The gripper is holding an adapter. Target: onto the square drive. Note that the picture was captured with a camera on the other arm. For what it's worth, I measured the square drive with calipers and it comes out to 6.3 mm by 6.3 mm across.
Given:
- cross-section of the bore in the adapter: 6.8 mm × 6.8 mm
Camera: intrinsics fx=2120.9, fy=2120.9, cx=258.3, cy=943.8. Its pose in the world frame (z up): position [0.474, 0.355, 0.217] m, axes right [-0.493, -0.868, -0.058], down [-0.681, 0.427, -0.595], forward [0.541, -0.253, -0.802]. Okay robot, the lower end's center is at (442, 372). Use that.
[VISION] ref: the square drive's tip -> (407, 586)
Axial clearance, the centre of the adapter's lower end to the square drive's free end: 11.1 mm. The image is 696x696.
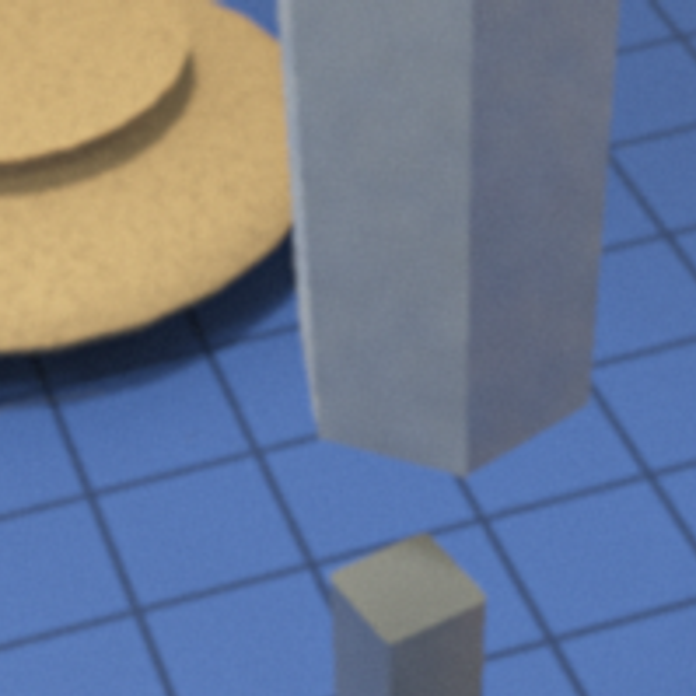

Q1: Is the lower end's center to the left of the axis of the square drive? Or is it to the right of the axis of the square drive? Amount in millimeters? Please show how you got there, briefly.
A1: Lower end at (442, 372), square drive at (407, 586)
Gap along the axis ≈ 11.1 mm
Pushed straight on, it lands at (439, 536)
Its miss has a component of 32.1 px to the right
Scale that way ≈ 18.49 px/mm
Offset = 32.1 / 18.49 = 1.7 mm
Answer: Right, 1.7 mm
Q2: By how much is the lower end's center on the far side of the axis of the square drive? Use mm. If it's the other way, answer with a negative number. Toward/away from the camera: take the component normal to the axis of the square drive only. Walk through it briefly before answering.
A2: Lower end at (442, 372), square drive at (407, 586)
Gap along the axis ≈ 11.1 mm
Pushed straight on, it lands at (439, 536)
Its miss has a component of 49.9 px further from the camera
Scale that way ≈ 12.85 px/mm
Offset = 49.9 / 12.85 = 3.9 mm
Answer: 3.9
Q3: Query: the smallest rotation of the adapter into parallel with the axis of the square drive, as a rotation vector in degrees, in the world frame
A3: [2, 3, 0]
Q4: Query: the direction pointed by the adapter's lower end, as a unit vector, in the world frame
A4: [0.04, -0.04, -1.00]
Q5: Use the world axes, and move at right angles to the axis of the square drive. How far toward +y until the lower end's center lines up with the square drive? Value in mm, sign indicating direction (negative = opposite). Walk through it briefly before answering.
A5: Move to the right ≈ -1.7 mm, along [-0.54, -0.84, 0.00]
Move further from the camera ≈ -3.9 mm, along [0.84, -0.54, 0.00]
y: -1.7 × -0.84 + -3.9 × -0.54 = 3.5 mm
Answer: 3.5
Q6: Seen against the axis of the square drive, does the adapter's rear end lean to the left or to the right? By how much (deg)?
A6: Left, 1°
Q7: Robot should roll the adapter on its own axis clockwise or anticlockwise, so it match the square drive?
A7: clockwise
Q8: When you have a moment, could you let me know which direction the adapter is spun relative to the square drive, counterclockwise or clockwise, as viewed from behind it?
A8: Counterclockwise
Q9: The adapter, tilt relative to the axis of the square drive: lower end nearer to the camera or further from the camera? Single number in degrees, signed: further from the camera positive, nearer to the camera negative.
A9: 3
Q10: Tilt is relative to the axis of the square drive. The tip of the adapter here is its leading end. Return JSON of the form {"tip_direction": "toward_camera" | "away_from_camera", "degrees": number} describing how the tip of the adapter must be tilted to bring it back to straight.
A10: {"tip_direction": "toward_camera", "degrees": 3}
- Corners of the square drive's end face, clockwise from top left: (326, 574), (426, 530), (489, 599), (388, 645)
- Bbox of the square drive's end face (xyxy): [326, 530, 489, 645]
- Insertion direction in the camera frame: [0.06, 0.59, 0.80]
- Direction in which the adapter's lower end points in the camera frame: [0.07, 0.55, 0.83]
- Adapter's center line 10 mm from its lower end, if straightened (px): (444, 199)
